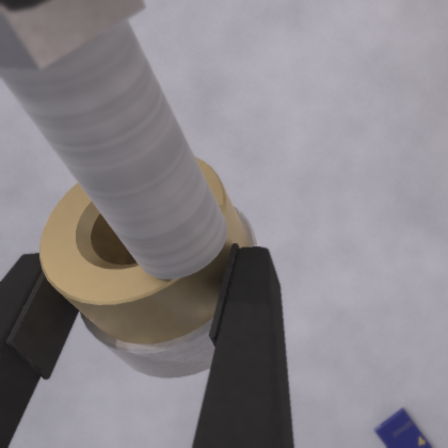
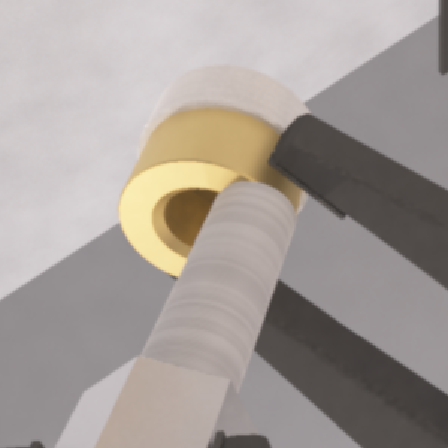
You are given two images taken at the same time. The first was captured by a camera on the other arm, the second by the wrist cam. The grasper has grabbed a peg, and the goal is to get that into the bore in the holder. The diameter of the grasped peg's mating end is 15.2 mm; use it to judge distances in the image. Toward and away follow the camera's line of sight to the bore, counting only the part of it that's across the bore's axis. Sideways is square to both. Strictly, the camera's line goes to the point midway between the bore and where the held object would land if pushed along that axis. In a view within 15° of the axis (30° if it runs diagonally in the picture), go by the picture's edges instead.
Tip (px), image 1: [182, 239]
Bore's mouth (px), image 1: [134, 218]
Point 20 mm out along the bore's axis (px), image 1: [82, 148]
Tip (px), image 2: [255, 214]
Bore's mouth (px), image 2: [205, 227]
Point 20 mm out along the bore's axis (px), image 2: [178, 301]
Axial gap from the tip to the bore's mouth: 0.6 mm
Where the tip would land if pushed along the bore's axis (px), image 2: [256, 212]
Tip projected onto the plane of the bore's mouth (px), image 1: [183, 241]
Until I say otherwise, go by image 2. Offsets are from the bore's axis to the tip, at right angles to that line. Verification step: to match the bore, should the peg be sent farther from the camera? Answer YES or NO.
YES
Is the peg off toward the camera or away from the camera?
toward the camera
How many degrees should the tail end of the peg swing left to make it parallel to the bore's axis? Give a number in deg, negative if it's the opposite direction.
-4
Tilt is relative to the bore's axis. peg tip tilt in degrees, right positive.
4
